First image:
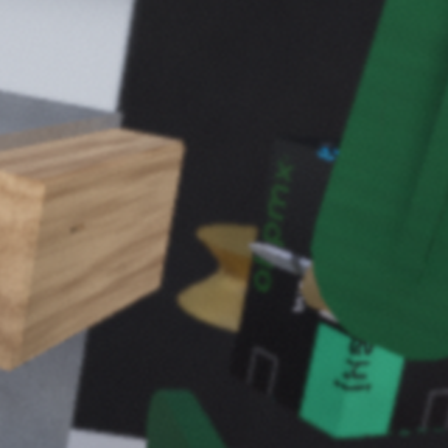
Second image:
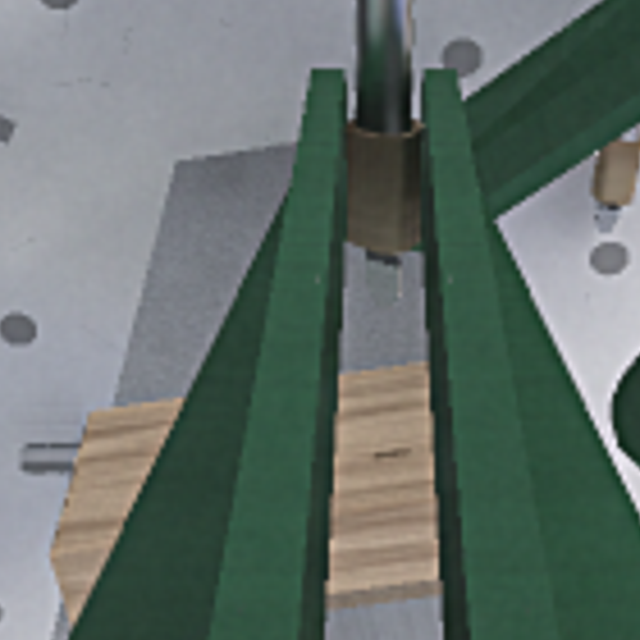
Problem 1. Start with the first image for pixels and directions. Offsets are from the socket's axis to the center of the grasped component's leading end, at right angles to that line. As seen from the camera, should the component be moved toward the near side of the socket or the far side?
far
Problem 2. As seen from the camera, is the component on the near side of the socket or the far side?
near
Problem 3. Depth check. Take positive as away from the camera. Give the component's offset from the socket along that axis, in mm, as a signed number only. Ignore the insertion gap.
-4
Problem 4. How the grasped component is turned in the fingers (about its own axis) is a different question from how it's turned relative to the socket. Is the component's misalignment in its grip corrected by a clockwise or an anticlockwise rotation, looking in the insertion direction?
Anticlockwise
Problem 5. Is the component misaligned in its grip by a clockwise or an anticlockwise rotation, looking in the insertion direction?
Clockwise
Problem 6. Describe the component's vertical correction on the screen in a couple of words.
Move it down
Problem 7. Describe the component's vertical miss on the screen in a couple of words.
Too far up
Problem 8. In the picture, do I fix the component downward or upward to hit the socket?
Fix it downward in the picture.
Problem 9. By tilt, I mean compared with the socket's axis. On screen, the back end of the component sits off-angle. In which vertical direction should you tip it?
Up
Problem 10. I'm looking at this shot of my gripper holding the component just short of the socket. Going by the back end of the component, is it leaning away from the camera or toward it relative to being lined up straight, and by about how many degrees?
Toward the camera, 8°
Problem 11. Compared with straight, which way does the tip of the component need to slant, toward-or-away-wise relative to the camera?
Toward the camera
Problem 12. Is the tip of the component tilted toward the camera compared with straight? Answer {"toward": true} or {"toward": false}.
{"toward": false}
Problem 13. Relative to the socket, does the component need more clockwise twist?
No.
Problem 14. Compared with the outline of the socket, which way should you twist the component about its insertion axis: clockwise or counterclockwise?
Twist it counterclockwise.
